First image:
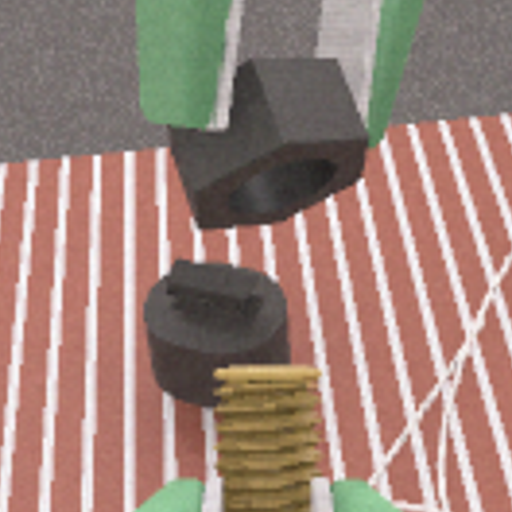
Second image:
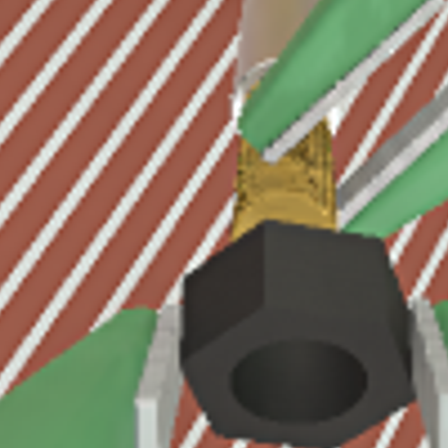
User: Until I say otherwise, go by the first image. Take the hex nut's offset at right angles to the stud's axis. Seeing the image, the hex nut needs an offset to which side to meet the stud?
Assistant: The left

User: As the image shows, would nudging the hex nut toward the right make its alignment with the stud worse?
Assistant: Yes

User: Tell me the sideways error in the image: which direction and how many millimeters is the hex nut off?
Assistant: Right, 2.2 mm

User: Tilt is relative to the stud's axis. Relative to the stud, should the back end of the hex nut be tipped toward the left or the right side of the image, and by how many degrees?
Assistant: Toward the right side, 19 degrees

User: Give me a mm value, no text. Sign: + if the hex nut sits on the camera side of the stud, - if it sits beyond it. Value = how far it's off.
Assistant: 4.4

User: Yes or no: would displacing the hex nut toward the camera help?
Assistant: No

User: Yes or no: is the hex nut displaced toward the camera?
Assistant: Yes

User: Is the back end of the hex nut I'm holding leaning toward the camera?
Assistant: No.

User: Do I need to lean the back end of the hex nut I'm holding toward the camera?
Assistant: Yes.
